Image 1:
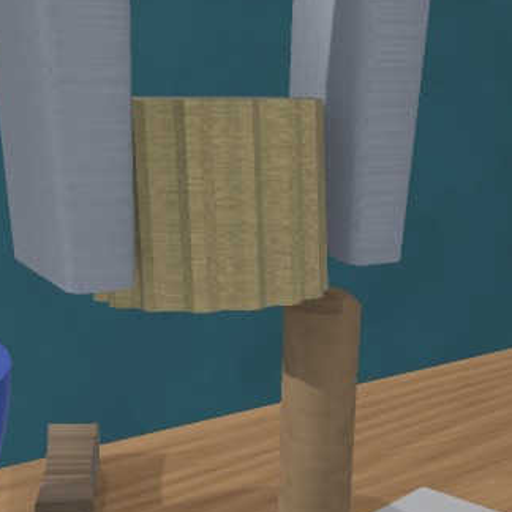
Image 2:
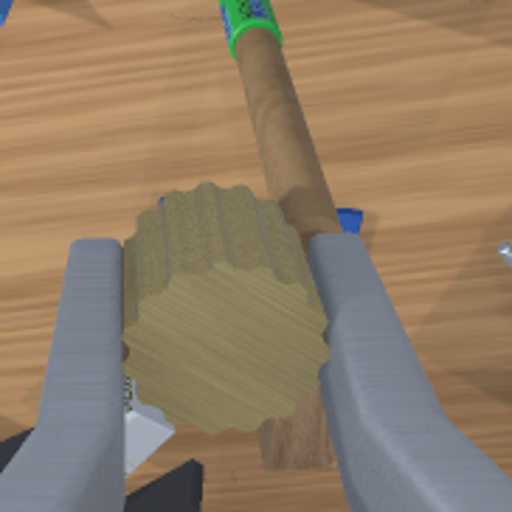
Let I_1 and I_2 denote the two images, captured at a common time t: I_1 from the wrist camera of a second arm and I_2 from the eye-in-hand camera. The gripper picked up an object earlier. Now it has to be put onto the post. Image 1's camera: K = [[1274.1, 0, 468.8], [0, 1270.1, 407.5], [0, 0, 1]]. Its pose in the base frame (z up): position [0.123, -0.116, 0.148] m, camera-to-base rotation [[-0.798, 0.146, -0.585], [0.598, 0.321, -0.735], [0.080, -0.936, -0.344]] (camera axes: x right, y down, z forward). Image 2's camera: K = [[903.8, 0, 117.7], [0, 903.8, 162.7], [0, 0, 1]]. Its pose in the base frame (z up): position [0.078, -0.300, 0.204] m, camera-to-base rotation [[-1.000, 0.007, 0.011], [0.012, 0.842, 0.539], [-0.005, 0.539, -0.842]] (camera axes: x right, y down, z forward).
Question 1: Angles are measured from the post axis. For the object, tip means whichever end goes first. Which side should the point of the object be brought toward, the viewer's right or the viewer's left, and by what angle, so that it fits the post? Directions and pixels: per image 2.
The viewer's right, 1.6°
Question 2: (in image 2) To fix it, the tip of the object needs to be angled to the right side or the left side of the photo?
It needs to be angled to the right side.
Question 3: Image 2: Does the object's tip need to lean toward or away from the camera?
It needs to lean toward the camera.
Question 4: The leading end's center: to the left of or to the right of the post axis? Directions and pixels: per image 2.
Left
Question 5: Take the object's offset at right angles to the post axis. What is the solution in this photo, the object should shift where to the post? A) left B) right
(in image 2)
B
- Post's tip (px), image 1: (323, 293)
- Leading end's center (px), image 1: (212, 292)
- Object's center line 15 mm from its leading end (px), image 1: (205, 138)
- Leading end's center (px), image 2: (211, 261)
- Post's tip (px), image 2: (314, 247)
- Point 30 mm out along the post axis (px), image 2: (367, 433)
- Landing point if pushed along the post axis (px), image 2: (210, 253)
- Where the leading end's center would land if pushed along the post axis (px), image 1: (212, 307)
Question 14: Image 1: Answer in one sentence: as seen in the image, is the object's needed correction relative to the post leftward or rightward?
Its needed correction is rightward.
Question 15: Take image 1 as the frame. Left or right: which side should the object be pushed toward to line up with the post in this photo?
right
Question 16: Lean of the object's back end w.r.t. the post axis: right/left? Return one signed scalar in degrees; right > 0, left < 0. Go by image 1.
-3.5
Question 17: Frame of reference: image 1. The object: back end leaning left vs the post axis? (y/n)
Yes
